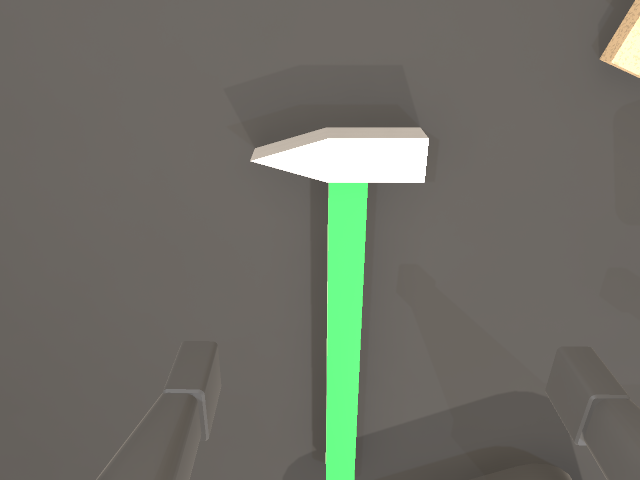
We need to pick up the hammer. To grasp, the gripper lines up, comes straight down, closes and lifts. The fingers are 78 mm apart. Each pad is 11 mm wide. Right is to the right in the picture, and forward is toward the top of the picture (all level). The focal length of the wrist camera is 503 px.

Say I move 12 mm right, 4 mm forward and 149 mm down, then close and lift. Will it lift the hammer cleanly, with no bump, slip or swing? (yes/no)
no

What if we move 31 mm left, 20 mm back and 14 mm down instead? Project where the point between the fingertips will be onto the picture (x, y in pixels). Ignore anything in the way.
(263, 390)

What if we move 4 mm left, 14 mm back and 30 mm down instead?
(357, 337)

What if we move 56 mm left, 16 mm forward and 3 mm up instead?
(130, 319)

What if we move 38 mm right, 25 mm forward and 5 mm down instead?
(558, 262)
